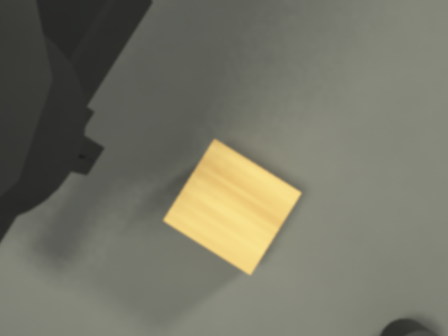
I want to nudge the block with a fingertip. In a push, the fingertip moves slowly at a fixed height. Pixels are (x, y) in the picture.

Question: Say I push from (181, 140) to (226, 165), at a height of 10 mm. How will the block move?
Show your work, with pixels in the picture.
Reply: In the picture, it goes mostly right.
The center of mass is at (234, 207).
The push's line passes above the center of mass.
Pushing right, above the center of mass, turns it clockwise.
Answer: It slides, and turns clockwise by about 10° (seen from above).
